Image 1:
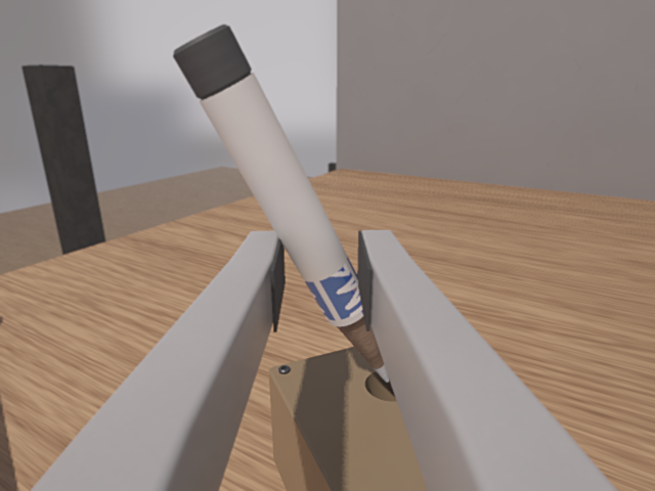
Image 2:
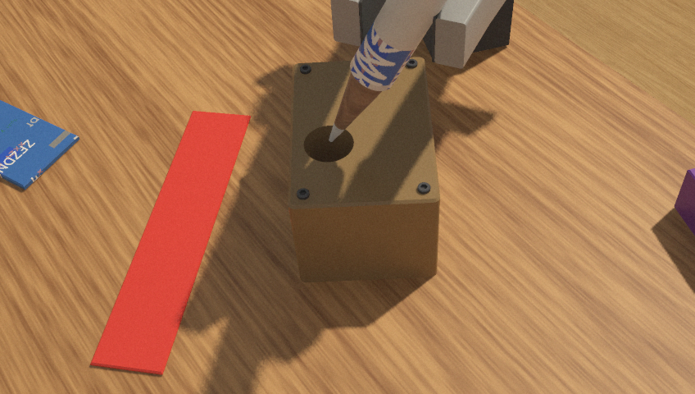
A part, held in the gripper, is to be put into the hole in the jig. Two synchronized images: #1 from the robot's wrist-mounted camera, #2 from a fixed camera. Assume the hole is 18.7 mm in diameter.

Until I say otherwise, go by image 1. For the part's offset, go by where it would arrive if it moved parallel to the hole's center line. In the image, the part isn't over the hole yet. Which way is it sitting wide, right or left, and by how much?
Left, 1.0 mm
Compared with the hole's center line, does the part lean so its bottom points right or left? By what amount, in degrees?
23° right
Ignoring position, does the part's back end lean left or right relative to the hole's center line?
Left
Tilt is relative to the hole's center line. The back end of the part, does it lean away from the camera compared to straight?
No
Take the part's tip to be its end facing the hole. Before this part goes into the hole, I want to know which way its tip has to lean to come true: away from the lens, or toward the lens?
Toward the lens
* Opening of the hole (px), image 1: x=389, y=384
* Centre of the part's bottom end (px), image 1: x=387, y=380
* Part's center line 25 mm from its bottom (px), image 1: x=361, y=333
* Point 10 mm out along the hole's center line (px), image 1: x=390, y=362
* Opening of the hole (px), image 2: x=328, y=143
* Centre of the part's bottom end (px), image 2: x=330, y=140
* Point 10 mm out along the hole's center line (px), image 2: x=326, y=124
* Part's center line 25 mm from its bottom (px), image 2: x=357, y=95
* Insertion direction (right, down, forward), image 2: [0.05, 0.64, 0.76]
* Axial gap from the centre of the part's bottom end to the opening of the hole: 2.0 mm
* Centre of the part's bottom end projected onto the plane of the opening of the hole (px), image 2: x=331, y=144
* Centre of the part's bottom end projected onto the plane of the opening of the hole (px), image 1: x=387, y=385
